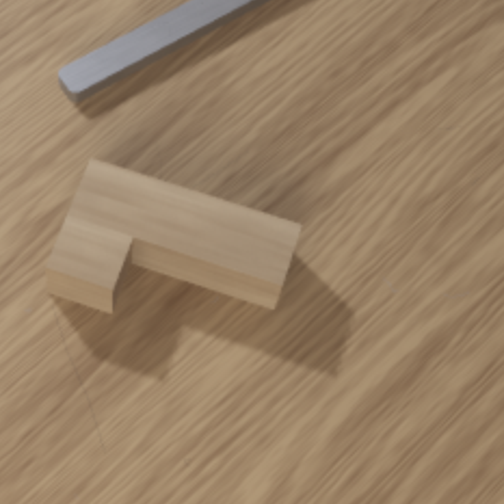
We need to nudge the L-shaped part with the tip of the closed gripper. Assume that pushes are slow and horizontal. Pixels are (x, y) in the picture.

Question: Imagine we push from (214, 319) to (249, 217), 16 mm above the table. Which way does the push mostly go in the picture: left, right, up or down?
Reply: up

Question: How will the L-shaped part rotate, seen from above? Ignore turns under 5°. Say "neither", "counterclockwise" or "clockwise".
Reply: counterclockwise
